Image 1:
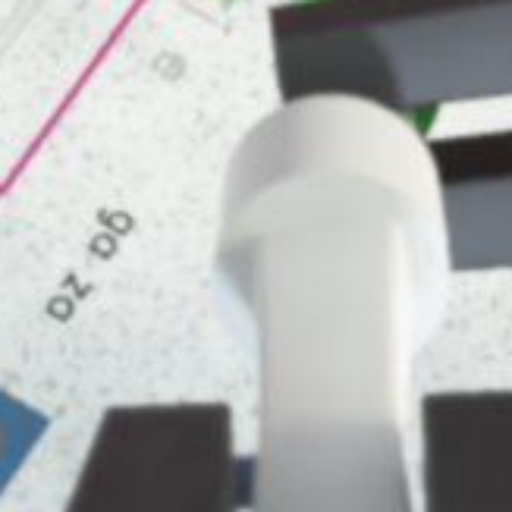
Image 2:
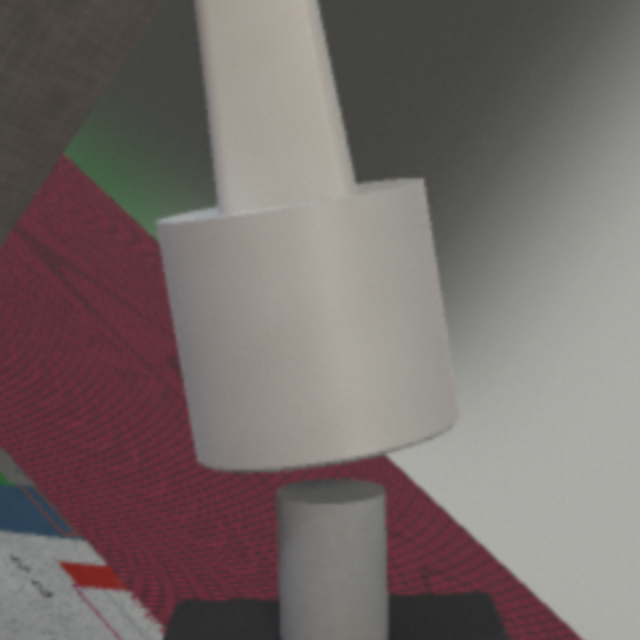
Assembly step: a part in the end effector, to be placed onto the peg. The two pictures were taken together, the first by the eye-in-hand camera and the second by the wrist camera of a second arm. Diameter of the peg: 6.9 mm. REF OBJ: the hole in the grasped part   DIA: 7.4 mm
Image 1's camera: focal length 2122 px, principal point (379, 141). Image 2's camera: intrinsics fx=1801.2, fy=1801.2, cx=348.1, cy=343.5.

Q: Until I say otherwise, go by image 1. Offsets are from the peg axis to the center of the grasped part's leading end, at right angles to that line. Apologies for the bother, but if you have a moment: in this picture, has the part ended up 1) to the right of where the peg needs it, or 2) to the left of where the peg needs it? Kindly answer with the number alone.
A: 2
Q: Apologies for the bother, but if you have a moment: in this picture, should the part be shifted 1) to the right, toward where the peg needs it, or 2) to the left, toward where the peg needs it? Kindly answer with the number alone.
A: 1
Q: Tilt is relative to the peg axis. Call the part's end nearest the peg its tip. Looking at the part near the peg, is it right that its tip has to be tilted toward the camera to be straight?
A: No
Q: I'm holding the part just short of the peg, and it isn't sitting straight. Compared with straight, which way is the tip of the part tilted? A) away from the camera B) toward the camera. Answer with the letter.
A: B
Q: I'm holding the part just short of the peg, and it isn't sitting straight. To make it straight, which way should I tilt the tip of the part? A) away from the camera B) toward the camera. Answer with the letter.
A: A
